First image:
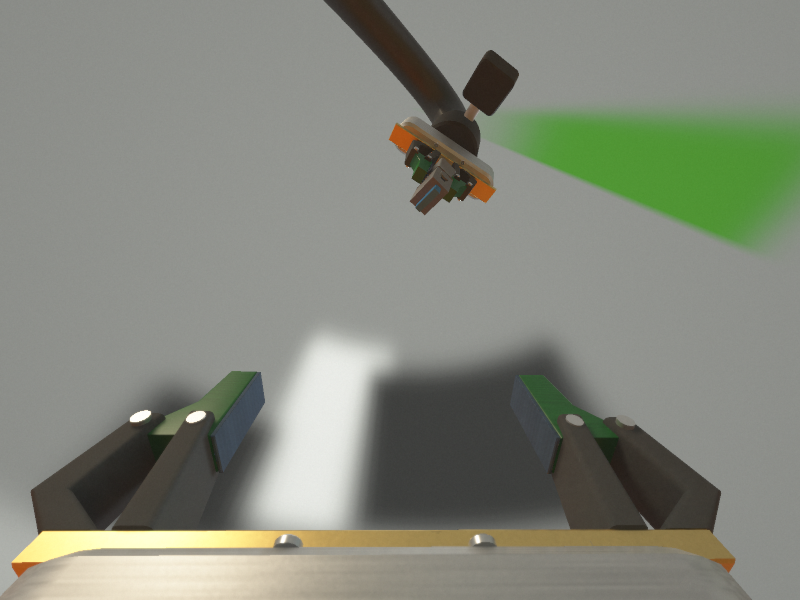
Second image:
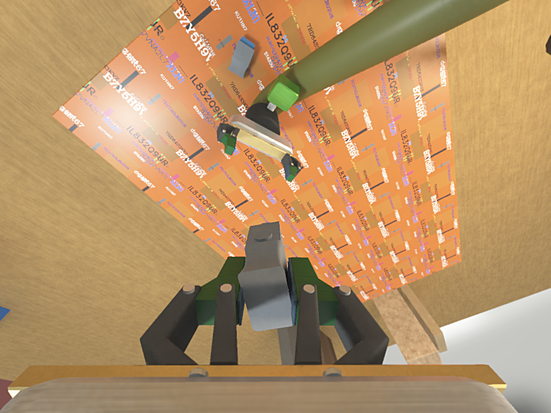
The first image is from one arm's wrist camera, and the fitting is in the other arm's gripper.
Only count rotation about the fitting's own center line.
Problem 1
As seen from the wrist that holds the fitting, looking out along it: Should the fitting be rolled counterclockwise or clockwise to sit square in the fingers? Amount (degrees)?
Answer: Clockwise, 11.8°
